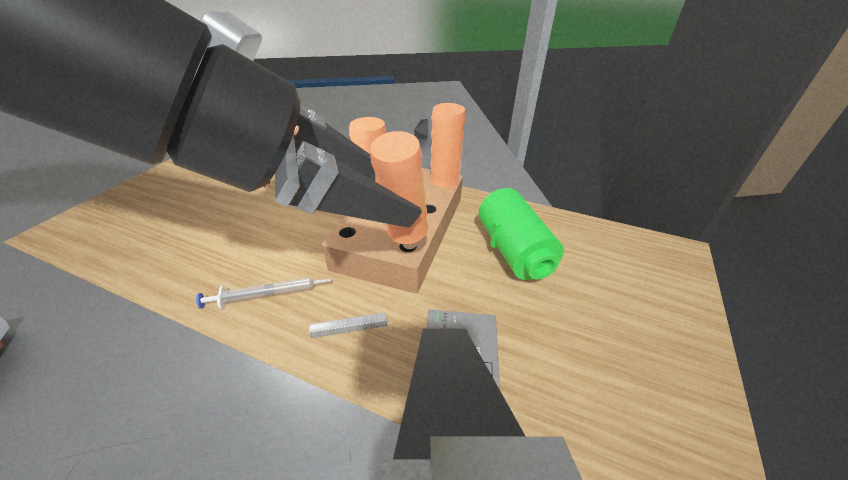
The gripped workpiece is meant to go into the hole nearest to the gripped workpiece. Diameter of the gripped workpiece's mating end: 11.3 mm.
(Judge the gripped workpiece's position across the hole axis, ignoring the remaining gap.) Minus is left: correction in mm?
-1.5 mm

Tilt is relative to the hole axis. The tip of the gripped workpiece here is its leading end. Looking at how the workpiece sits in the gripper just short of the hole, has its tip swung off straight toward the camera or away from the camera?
Its tip has swung 11° away from the camera.

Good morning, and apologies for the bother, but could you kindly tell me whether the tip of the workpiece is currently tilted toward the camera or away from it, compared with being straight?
Away

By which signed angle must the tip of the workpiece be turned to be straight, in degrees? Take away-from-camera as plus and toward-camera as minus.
-11°

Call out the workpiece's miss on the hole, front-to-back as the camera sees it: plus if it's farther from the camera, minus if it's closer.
-7.8 mm

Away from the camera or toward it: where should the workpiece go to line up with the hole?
Away from it

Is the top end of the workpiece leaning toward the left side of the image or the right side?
Left side

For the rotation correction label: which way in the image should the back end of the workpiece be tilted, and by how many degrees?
Right, 5°

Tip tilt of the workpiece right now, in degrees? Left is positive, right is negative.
-5°
